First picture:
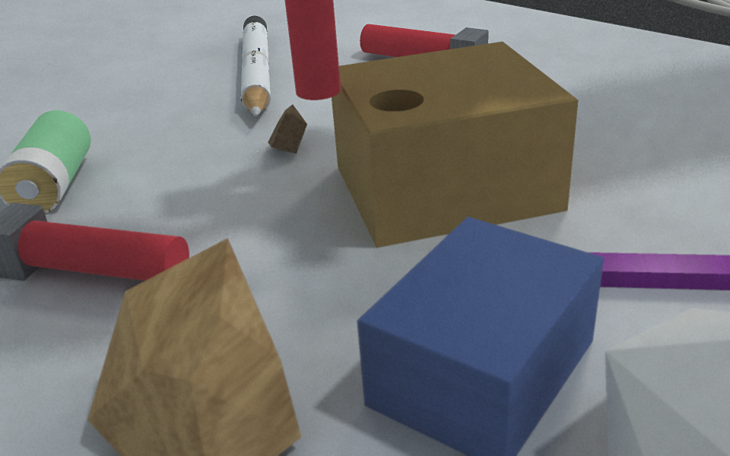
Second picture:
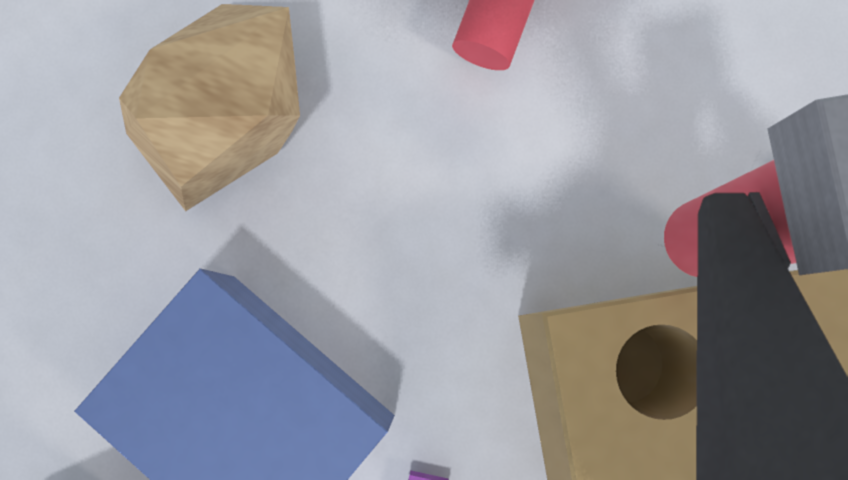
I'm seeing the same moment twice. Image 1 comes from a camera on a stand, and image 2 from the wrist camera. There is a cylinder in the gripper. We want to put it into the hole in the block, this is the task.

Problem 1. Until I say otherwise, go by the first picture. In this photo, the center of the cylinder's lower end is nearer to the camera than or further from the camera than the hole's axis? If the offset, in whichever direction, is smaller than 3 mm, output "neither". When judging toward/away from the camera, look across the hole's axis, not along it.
Further

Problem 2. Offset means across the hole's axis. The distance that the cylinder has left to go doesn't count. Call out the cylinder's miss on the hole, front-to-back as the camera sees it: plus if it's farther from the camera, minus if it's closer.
+7.4 mm

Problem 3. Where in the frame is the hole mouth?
(396,100)

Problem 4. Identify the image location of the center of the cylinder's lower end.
(318,91)

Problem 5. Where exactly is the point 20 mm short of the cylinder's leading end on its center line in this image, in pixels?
(313,38)

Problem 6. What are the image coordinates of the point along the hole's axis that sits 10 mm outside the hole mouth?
(395,74)

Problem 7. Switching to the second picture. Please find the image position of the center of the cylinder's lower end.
(703,238)

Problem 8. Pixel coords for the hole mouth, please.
(662,371)

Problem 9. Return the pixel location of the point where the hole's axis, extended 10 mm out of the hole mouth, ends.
(678,375)

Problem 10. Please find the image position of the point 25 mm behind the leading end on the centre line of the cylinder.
(751,222)

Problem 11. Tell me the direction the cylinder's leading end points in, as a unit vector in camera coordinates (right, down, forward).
[0.01, 0.10, 0.99]

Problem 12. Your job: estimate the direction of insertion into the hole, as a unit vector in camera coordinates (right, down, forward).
[0.00, 0.10, 0.99]

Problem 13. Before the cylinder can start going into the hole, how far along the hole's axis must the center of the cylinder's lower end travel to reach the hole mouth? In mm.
2.8 mm

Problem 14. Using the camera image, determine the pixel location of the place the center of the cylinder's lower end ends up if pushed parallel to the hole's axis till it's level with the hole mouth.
(698,239)

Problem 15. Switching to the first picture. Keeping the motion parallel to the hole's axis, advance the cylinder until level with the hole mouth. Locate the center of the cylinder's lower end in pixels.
(319,98)

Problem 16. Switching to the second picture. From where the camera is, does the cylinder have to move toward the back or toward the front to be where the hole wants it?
front

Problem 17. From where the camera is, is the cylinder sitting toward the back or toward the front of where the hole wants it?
back
